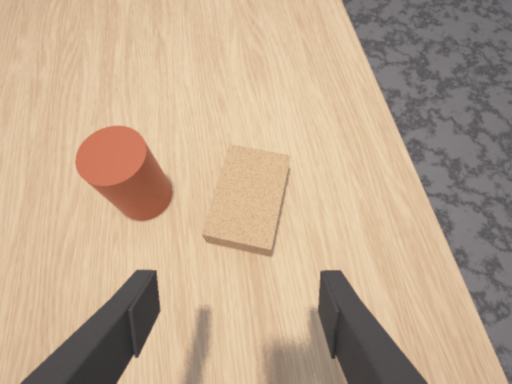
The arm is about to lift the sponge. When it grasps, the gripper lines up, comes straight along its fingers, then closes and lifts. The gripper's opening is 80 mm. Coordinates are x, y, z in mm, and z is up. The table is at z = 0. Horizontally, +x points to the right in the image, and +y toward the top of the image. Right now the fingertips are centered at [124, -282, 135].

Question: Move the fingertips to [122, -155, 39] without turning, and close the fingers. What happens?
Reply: The fingers miss it, and close on air.

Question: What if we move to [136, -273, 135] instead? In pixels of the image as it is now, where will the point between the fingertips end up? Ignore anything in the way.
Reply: [262, 273]

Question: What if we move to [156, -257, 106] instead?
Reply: [293, 255]

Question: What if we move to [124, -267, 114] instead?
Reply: [241, 268]

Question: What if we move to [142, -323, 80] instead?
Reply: [272, 371]
